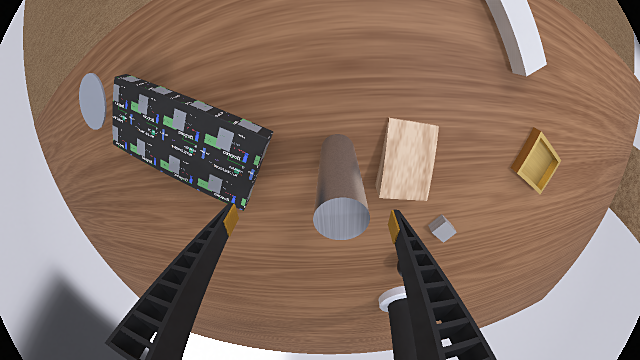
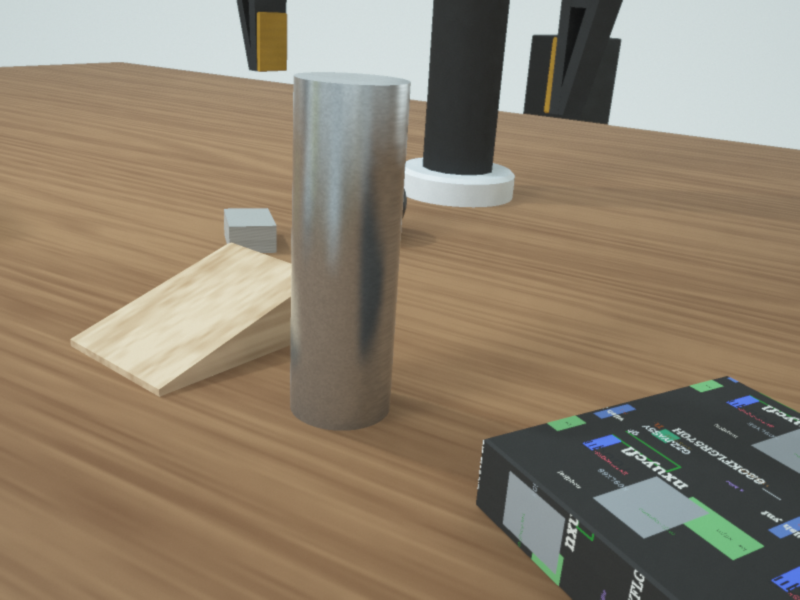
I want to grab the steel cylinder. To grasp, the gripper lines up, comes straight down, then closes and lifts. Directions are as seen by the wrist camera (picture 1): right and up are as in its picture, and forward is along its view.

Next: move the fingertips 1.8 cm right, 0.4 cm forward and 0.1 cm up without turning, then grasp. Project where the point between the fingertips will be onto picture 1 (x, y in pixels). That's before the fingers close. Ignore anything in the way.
[339, 213]

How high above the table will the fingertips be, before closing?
11.0 cm

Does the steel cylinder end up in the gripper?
Yes

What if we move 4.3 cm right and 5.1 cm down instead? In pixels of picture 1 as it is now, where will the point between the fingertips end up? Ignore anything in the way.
[373, 285]

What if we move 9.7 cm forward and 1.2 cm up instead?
[314, 189]
